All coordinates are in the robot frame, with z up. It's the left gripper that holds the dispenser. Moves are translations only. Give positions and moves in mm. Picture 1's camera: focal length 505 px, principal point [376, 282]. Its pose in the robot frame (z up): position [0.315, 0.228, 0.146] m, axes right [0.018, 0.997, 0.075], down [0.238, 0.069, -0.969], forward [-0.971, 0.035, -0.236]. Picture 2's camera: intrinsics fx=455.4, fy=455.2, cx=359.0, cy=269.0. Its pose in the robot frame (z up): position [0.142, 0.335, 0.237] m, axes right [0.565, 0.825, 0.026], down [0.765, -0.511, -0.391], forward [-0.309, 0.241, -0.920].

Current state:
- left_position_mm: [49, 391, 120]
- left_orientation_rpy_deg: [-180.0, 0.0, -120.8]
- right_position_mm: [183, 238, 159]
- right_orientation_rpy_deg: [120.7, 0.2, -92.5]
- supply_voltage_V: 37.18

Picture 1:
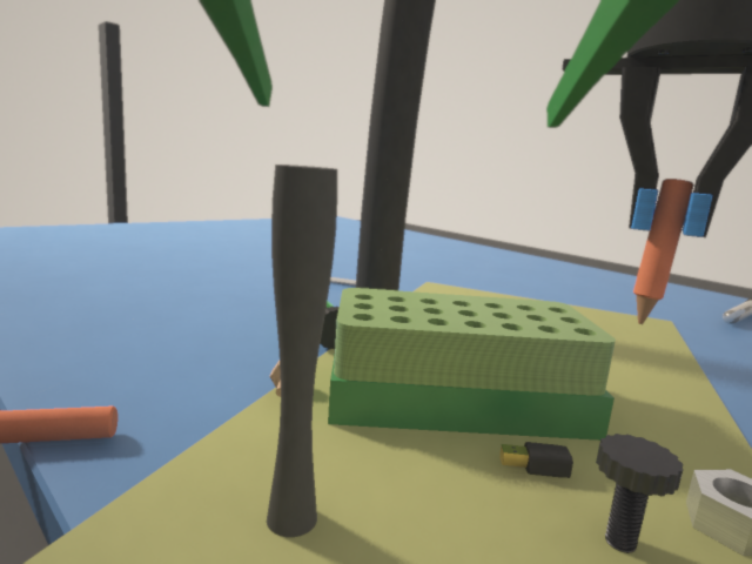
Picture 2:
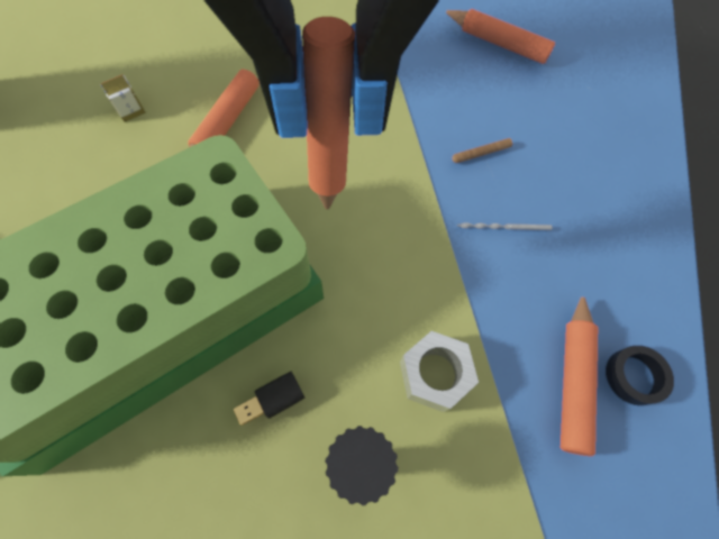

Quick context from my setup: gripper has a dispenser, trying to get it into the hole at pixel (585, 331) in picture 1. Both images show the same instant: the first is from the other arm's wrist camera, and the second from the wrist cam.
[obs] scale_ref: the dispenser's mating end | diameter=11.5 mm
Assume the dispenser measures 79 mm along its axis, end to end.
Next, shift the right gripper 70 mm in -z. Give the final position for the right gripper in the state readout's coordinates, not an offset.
[183, 238, 89]

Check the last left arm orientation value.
[-180.0, 0.0, -120.8]
